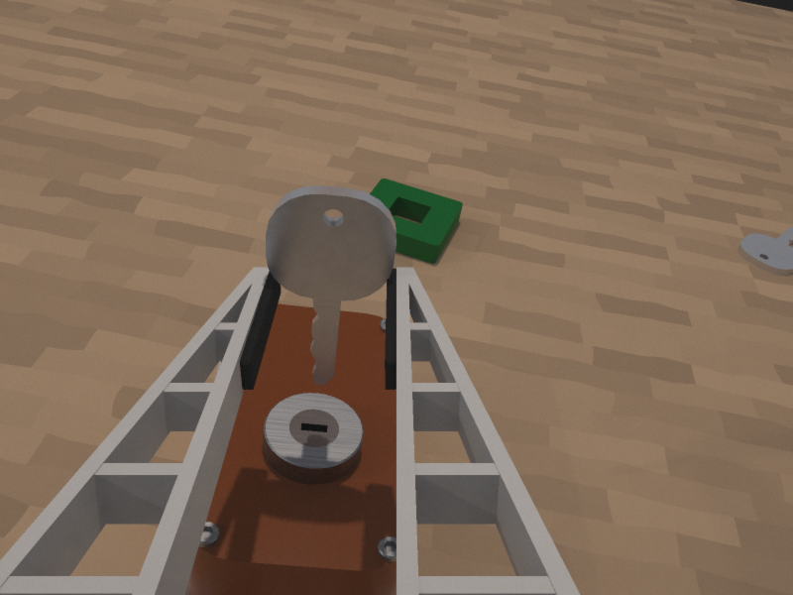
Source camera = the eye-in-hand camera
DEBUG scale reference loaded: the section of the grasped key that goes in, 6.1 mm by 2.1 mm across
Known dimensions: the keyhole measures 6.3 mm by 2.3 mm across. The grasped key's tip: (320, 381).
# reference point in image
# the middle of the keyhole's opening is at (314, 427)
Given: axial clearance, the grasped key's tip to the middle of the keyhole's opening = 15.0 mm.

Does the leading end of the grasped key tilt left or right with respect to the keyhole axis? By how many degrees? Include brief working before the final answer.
Leading end at (320, 381)
50 mm back along its center line: (334, 198)
If it were straight, that would be at (343, 197)
The difference has a component of 8.0 px left
At about 5.23 px/mm, that's 8.0 / 5.23 = 1.5 mm
Its tail end leans asin(1.5 / 50) = 2° that way, so its leading end points right
=> right, 2°
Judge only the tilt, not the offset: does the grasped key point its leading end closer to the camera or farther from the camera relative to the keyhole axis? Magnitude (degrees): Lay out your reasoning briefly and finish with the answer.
Leading end at (320, 381)
50 mm back along its center line: (334, 198)
If it were straight, that would be at (343, 197)
The difference has a component of 1.9 px closer to the camera
At about 2.75 px/mm, that's 1.9 / 2.75 = 0.7 mm
Its tail end leans asin(0.7 / 50) = 1° that way, so its leading end points farther from the camera
=> farther, 1°
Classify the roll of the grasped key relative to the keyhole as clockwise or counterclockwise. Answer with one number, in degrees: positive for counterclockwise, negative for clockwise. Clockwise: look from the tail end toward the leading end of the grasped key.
0
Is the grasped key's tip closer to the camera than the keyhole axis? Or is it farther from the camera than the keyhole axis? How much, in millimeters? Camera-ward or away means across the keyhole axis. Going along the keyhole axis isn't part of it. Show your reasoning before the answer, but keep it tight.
Leading end at (320, 381), keyhole at (314, 427)
Gap along the axis ≈ 15.0 mm
Pushed straight in, it lands at (314, 425)
Its miss has a component of 2.3 px farther from the camera
Scale that way ≈ 3.11 px/mm
Offset = 2.3 / 3.11 = 0.7 mm
=> farther, 0.7 mm
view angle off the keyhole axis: 42°
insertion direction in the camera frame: [-0.15, 0.77, 0.62]
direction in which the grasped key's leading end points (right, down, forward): [-0.12, 0.77, 0.63]
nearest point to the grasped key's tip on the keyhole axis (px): (319, 384)
